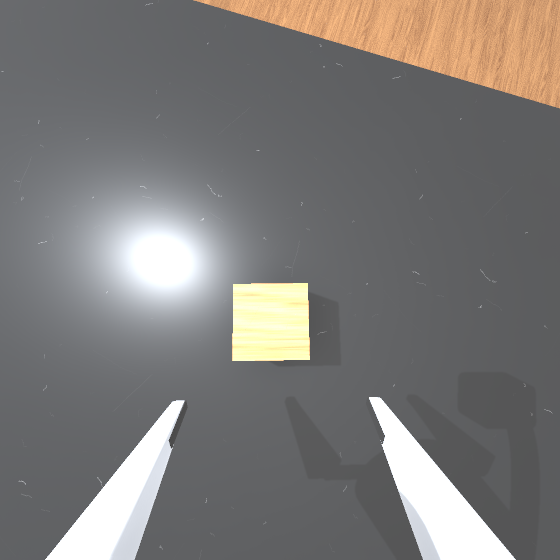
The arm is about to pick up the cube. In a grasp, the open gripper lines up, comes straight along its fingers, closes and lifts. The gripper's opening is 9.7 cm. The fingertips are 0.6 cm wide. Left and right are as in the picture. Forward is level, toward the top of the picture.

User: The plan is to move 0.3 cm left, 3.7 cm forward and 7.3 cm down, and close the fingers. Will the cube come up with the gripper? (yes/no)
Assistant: yes

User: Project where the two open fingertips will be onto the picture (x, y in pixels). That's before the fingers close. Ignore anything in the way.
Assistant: (216, 324) and (328, 322)
